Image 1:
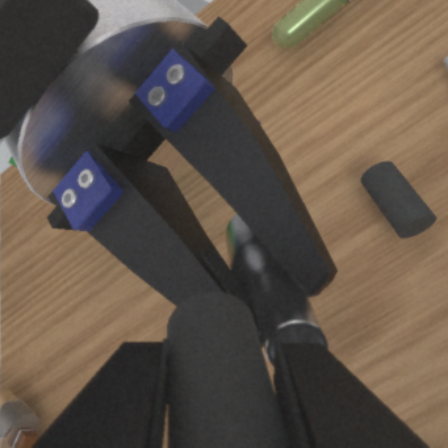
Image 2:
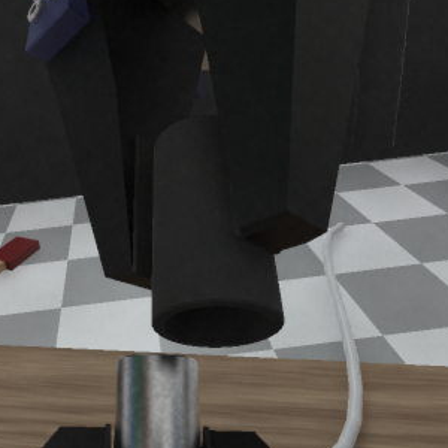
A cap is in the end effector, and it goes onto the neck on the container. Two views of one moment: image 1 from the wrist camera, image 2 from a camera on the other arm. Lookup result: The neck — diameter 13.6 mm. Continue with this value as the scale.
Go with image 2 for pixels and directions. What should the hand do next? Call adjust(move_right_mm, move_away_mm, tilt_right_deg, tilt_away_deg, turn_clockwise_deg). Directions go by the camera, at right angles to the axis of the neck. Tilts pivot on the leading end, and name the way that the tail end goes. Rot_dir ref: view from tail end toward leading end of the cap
adjust(-9.2, 17.5, 0, -5, 0)
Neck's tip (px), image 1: (297, 348)
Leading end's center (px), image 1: (210, 327)
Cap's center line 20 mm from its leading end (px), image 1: (224, 421)
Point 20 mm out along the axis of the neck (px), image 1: (329, 439)
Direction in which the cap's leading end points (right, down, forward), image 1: [-0.08, -0.29, 0.95]
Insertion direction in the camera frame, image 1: [-0.03, -0.23, 0.97]
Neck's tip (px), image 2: (157, 362)
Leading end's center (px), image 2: (216, 327)
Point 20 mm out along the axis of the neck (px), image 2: (157, 253)
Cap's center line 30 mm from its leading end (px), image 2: (204, 160)
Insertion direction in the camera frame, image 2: [-0.03, 0.85, -0.52]
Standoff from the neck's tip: 1.0 mm
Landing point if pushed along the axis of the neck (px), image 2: (217, 334)
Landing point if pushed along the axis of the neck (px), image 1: (210, 324)
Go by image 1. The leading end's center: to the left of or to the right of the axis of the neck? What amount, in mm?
Left, 16.8 mm
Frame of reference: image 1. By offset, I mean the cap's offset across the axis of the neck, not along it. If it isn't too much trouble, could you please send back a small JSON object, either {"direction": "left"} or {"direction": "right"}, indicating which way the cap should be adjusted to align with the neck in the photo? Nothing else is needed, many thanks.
{"direction": "right"}
